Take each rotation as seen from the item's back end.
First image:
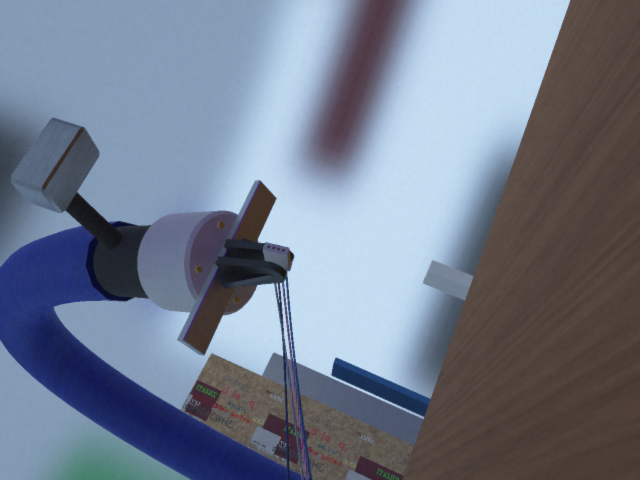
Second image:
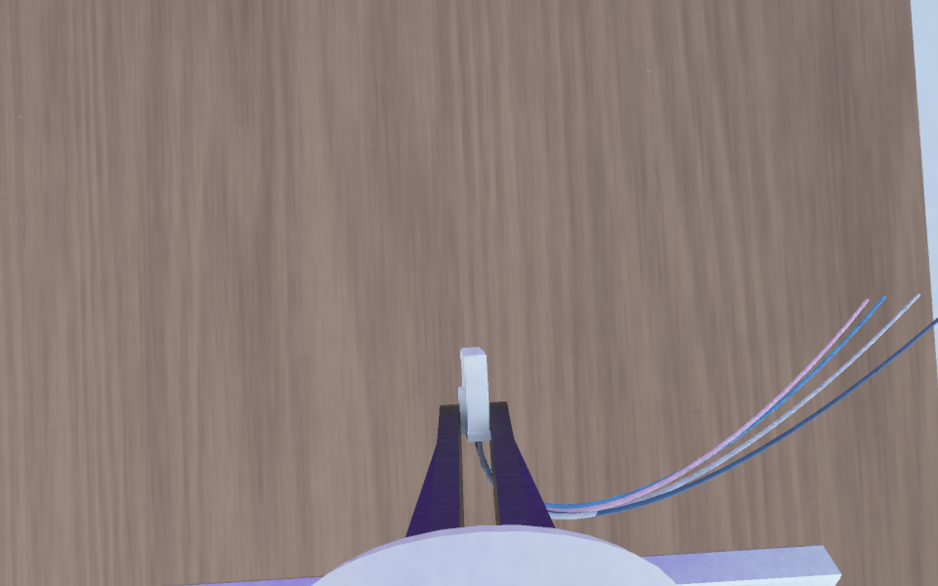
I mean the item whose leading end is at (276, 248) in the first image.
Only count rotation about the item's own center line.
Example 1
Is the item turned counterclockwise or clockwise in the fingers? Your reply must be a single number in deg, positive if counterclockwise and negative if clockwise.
-4
